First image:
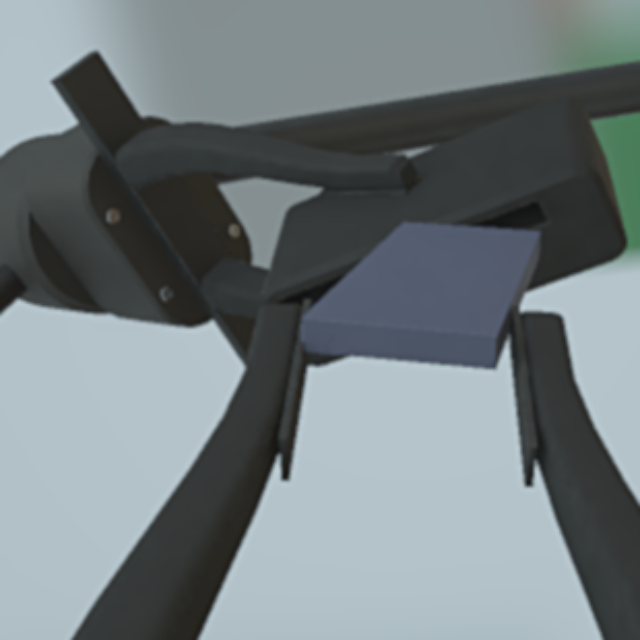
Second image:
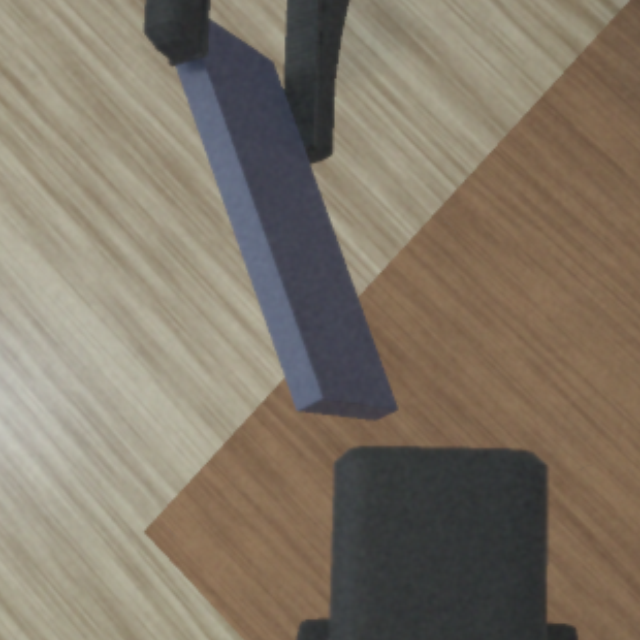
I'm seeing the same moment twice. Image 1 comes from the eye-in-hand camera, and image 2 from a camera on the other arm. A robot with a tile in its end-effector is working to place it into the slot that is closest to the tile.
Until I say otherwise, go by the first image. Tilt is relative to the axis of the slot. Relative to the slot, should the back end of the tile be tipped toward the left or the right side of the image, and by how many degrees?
Toward the right side, 8 degrees
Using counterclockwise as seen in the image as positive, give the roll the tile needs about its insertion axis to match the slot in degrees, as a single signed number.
25
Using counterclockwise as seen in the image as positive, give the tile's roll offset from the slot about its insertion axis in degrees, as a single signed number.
-25
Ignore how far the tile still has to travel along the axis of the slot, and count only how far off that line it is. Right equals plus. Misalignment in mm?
-2.8 mm
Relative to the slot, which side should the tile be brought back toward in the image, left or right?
Right
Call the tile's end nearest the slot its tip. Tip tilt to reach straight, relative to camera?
19° toward the camera.
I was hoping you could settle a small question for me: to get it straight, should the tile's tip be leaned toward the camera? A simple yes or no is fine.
Yes
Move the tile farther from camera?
Yes
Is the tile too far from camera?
No
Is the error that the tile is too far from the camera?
No
